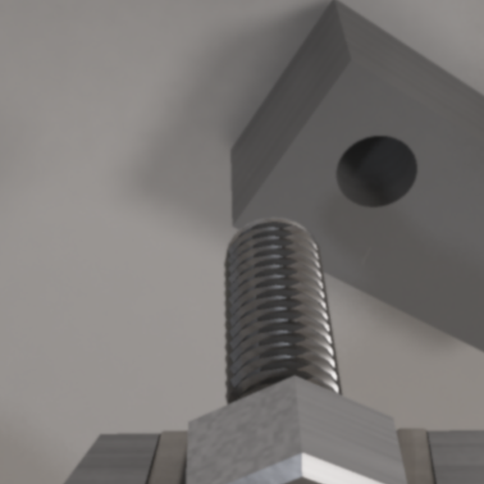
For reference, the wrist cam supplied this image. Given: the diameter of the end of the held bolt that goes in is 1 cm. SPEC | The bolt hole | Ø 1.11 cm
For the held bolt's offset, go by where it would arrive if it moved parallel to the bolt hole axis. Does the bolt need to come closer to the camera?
No.
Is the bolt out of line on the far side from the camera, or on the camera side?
On the camera side, 10.3 mm.
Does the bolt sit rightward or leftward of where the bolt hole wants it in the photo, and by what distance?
Leftward, 13.8 mm
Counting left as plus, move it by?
-13.8 mm
